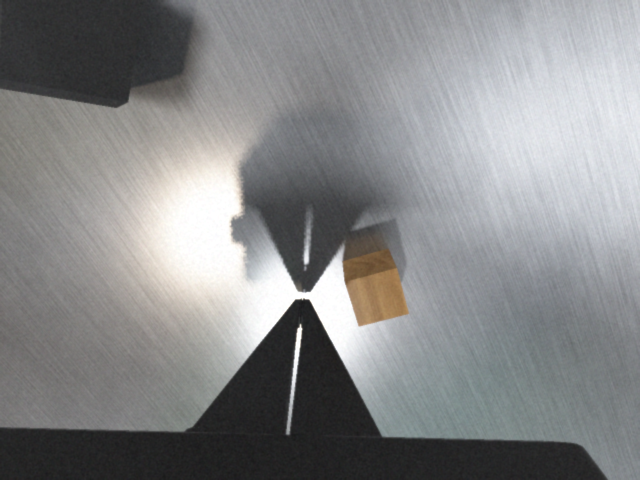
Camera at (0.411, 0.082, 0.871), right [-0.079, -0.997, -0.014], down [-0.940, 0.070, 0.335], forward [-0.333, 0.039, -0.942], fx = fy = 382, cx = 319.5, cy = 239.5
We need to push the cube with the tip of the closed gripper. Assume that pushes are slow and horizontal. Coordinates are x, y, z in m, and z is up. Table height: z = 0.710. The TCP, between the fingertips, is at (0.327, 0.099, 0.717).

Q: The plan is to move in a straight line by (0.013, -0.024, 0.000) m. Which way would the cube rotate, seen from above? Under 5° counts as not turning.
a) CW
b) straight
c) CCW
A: a

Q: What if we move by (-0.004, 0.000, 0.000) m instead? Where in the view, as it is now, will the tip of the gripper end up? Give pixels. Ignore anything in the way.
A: (303, 311)
